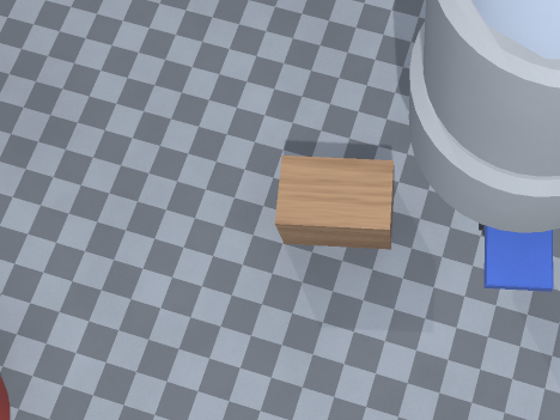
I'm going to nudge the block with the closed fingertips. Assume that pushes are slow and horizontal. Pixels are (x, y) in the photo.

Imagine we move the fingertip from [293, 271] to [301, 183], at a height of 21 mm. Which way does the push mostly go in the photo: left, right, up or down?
up

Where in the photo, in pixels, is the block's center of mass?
[337, 203]

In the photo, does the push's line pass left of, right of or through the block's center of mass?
Left of it

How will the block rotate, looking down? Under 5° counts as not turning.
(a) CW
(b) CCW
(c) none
a
